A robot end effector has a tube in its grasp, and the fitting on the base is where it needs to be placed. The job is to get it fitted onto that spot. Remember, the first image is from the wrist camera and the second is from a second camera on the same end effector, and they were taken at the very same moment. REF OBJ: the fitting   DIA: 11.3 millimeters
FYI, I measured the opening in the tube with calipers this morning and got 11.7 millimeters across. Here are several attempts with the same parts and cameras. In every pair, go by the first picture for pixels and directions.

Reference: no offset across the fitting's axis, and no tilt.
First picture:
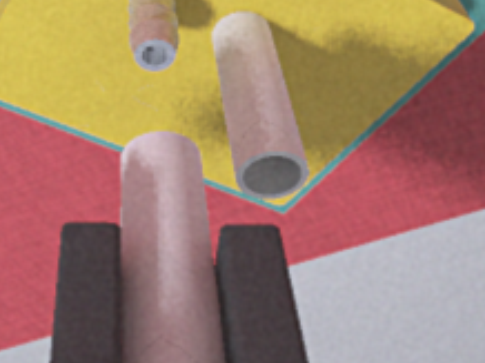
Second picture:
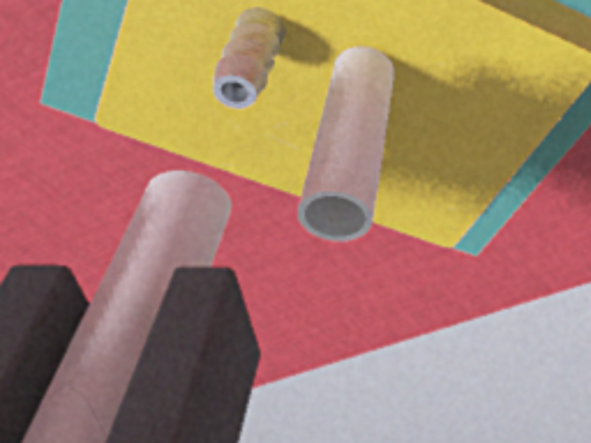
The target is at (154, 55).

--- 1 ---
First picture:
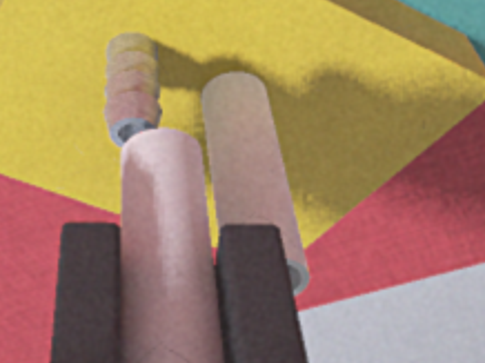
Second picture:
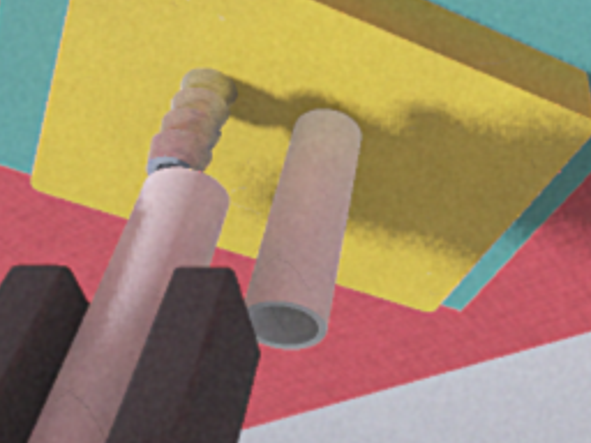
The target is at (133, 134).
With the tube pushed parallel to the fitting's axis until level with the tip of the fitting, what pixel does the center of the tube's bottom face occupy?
(159, 131)

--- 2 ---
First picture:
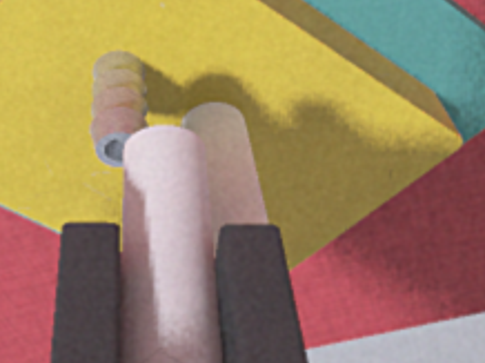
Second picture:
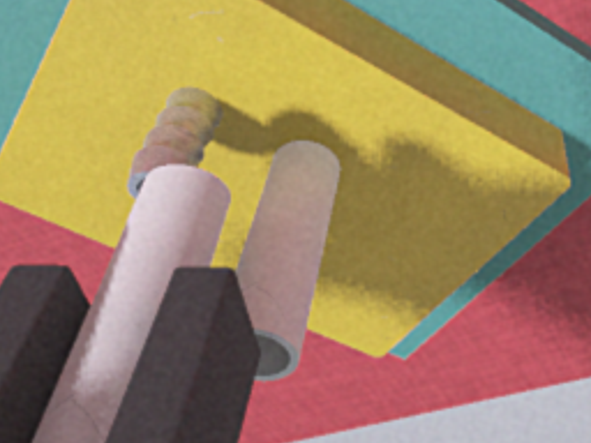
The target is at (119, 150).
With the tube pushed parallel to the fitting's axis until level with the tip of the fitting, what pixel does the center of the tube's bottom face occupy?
(163, 138)

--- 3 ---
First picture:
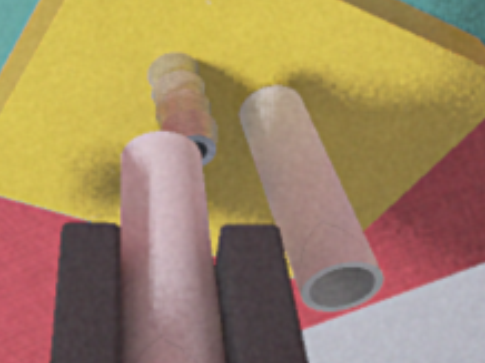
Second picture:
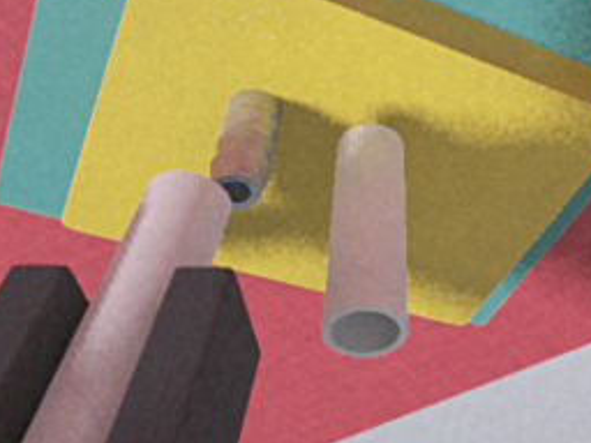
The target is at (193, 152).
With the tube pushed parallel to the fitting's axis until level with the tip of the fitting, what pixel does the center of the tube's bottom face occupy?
(158, 144)

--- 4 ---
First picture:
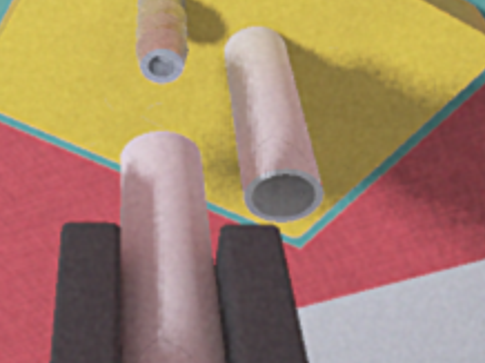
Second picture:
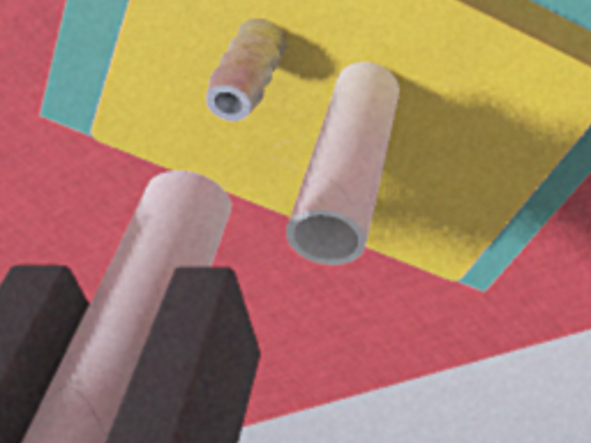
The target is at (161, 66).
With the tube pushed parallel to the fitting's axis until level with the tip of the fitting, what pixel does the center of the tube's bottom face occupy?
(160, 81)

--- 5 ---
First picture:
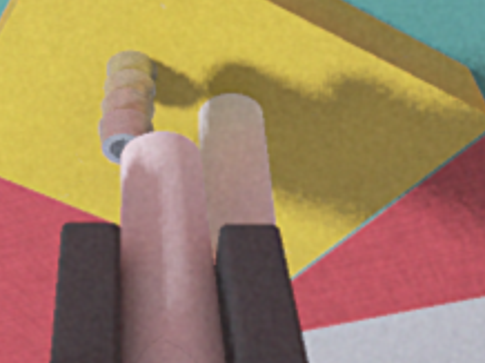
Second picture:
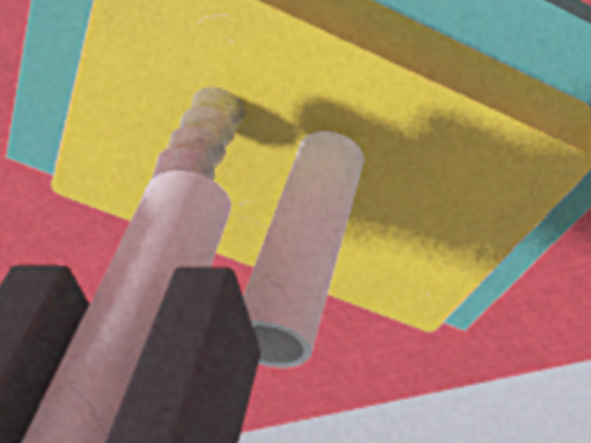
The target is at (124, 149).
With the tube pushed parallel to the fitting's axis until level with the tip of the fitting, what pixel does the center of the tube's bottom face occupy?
(161, 131)
